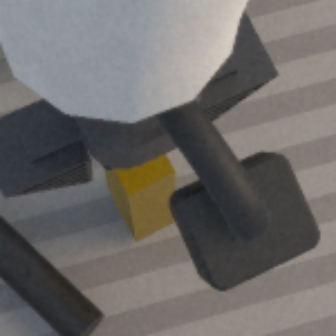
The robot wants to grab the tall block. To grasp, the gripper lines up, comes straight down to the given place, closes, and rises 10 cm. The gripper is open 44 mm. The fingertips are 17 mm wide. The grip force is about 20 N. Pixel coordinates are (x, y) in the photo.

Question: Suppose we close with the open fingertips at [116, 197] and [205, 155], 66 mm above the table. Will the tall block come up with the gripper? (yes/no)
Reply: yes
